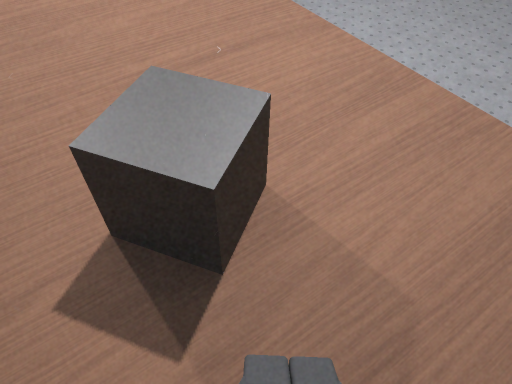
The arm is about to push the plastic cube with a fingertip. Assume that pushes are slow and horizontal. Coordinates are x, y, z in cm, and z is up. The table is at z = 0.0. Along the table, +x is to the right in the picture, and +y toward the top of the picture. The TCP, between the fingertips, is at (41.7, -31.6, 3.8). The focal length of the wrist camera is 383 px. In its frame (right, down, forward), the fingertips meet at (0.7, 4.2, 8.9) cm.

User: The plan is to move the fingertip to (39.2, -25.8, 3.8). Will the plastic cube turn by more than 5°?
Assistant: No

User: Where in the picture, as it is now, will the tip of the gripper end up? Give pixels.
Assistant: (201, 183)

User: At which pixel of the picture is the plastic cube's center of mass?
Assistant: (186, 168)
